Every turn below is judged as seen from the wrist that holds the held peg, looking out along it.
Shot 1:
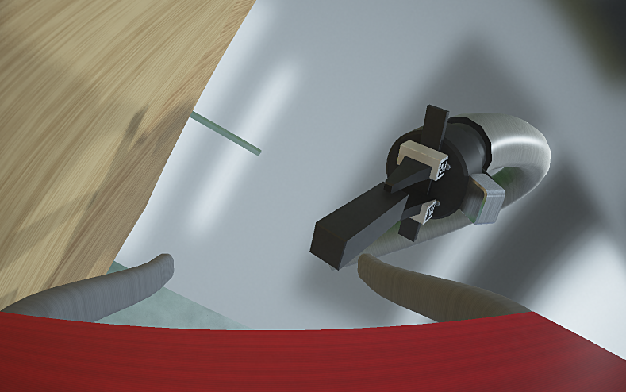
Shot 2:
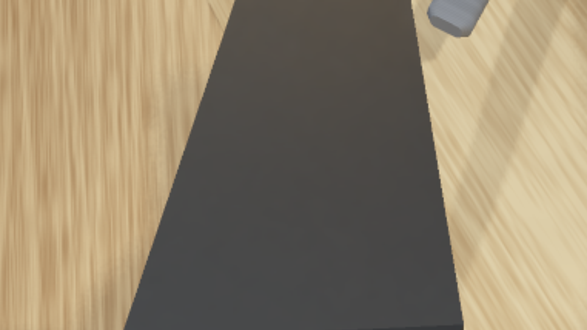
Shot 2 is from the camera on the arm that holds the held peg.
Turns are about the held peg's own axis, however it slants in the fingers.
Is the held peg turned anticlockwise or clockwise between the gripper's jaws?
Anticlockwise
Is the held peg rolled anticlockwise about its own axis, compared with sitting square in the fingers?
Yes
